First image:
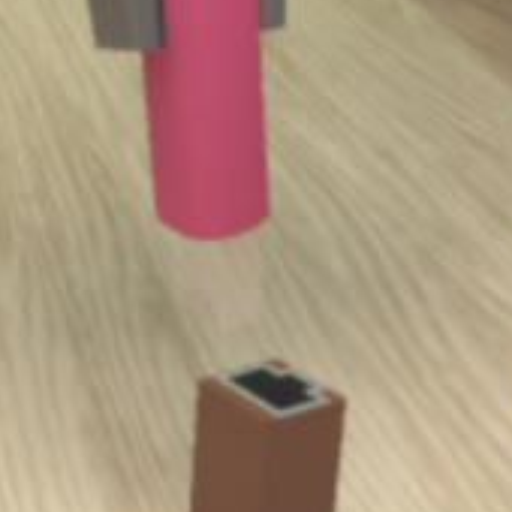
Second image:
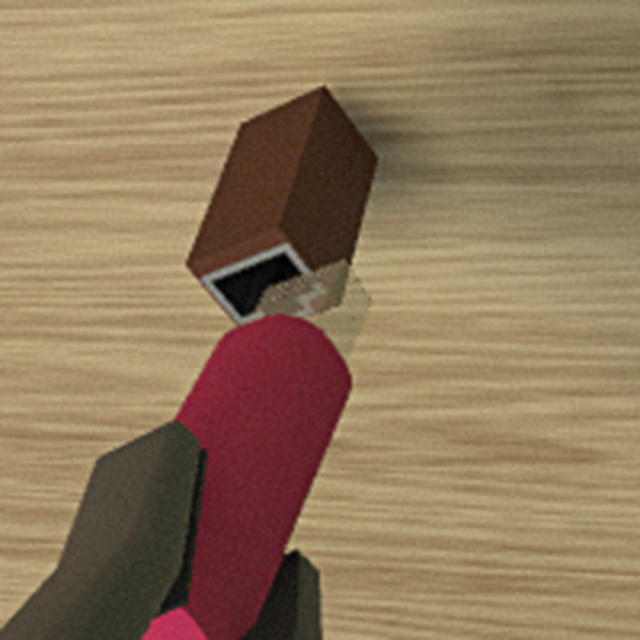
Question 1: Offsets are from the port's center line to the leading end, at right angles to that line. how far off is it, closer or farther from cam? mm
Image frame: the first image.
farther, 8 mm
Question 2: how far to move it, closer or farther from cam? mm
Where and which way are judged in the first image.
closer, 8 mm
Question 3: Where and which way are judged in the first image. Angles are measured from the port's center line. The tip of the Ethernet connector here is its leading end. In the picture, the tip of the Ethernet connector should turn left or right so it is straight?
left
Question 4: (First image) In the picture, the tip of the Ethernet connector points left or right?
right
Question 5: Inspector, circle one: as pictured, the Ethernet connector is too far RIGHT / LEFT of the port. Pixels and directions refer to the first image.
Left
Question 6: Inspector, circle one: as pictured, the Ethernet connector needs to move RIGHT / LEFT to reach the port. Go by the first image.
Right
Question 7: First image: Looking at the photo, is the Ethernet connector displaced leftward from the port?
Yes
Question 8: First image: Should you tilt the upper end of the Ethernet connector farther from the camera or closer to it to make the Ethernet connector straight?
farther
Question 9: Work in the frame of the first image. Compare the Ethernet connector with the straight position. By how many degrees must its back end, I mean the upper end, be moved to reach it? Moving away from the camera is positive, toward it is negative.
+6°
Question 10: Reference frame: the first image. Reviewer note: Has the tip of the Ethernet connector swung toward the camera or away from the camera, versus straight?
The tip has swung 6° away from the camera.
